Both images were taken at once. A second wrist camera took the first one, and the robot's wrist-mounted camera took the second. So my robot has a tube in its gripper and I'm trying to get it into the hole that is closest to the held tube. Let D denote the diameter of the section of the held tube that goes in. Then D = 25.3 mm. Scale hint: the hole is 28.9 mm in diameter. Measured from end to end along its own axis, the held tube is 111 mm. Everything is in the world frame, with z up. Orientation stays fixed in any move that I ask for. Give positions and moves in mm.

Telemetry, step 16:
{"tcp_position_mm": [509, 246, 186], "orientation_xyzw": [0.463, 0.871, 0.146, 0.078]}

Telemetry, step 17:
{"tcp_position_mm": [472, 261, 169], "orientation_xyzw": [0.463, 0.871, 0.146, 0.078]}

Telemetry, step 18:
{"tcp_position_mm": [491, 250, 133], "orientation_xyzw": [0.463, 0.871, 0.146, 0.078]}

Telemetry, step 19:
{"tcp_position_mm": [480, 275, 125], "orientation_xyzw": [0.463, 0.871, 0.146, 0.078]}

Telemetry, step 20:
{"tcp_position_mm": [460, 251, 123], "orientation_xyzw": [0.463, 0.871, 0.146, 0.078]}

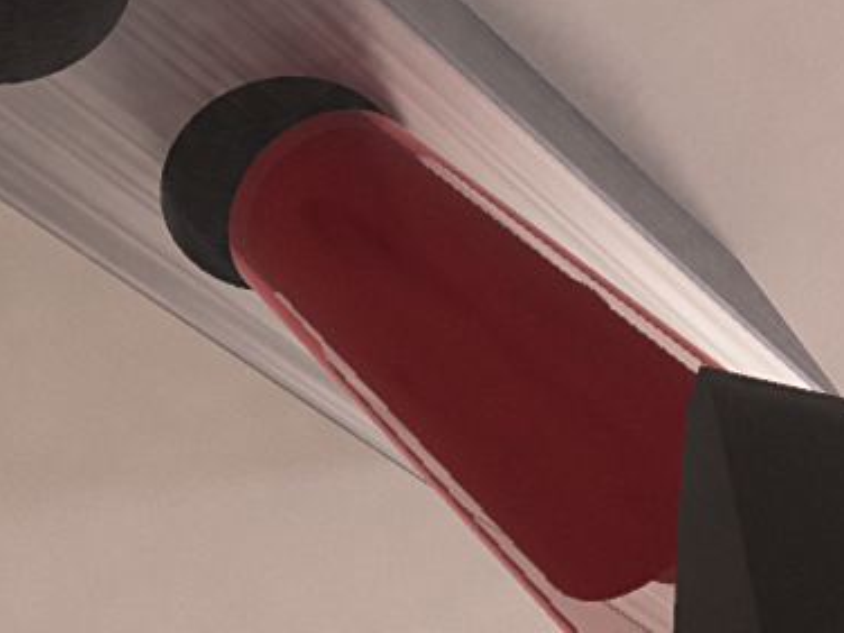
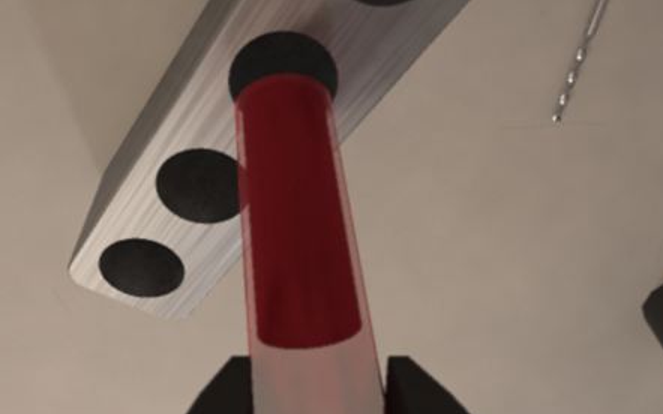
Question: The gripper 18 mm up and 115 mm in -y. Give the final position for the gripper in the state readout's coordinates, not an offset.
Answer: [460, 136, 141]
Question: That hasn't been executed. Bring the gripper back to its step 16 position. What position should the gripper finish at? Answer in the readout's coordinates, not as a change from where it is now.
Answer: [509, 246, 186]
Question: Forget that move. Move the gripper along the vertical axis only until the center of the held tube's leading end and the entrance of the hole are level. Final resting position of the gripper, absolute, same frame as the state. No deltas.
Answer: [460, 251, 119]
